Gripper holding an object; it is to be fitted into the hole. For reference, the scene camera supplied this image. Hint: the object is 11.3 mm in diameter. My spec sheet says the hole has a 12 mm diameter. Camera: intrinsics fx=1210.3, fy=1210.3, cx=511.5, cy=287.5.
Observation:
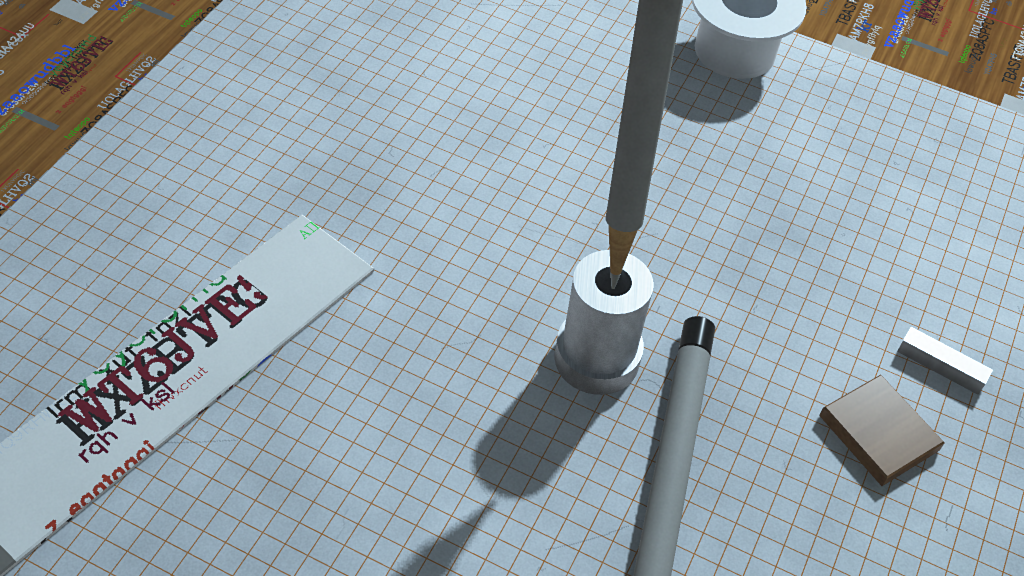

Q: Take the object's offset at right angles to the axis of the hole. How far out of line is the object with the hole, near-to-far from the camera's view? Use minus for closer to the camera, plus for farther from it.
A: -8 mm
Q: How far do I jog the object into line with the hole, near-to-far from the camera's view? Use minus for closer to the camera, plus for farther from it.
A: +8 mm
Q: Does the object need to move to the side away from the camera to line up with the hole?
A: Yes
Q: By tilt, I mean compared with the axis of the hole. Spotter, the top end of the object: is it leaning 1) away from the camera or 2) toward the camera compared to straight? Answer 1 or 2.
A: 1
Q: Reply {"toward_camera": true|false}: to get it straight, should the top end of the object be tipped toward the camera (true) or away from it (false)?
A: {"toward_camera": true}
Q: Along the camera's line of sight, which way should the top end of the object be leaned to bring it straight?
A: Toward the camera
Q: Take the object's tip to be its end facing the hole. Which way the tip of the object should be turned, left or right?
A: It should be turned to the left.
